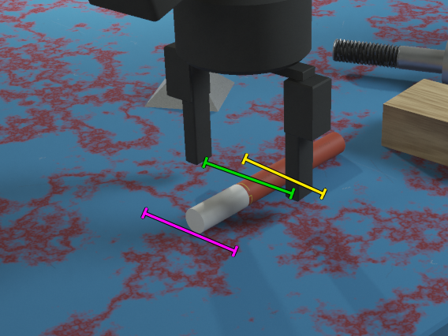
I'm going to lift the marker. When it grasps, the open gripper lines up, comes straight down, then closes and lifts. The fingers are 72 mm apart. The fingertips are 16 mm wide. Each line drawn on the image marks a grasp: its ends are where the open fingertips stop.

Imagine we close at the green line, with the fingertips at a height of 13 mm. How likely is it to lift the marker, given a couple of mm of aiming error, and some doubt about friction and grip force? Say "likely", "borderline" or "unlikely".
unlikely
